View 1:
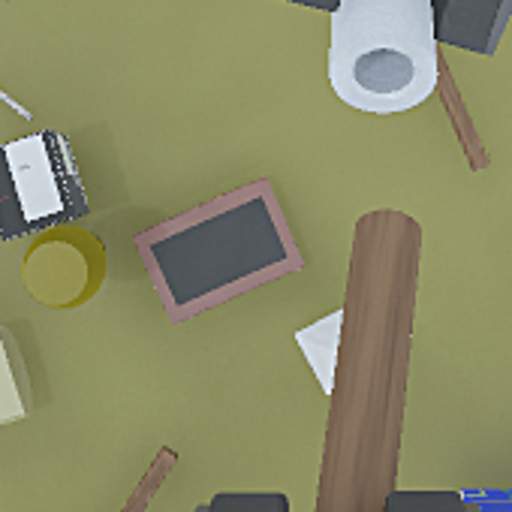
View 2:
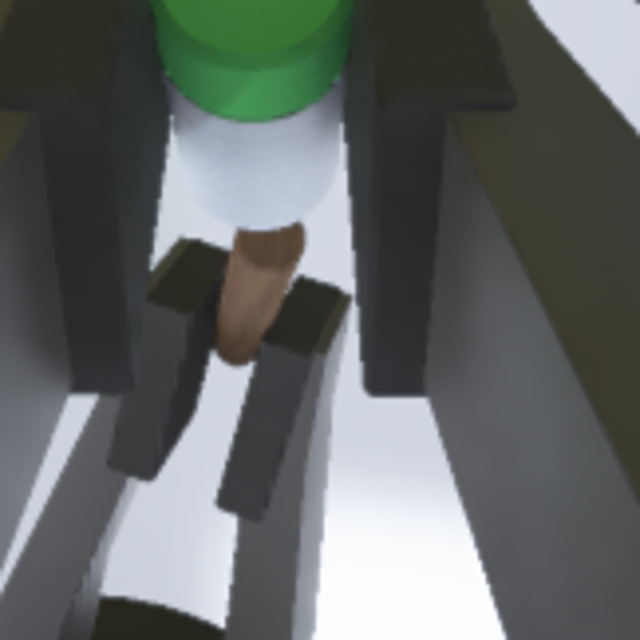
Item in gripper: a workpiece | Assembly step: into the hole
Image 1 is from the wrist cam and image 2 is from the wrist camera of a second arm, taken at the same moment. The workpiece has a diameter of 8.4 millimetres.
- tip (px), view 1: [388, 227]
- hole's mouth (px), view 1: [383, 74]
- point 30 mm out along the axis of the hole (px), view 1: [388, 232]
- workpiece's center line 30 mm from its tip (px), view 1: [362, 443]
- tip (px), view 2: [270, 237]
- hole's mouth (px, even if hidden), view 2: [259, 155]
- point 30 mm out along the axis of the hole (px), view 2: [264, 259]
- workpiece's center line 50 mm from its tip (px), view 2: [245, 317]
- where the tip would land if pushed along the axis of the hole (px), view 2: [267, 138]
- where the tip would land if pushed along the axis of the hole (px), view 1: [384, 84]
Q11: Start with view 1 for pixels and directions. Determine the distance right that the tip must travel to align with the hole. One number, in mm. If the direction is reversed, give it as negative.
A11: 0.0
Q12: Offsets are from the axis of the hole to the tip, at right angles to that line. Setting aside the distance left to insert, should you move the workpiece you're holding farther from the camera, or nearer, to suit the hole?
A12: Nearer
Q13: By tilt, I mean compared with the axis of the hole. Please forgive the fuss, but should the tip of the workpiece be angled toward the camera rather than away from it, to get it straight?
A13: No
